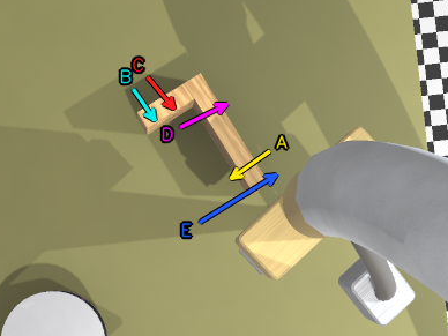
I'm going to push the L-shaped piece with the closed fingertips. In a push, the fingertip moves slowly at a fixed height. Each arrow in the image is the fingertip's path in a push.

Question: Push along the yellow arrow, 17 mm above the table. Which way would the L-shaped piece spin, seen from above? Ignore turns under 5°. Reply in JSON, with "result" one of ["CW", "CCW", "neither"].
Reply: {"result": "CW"}
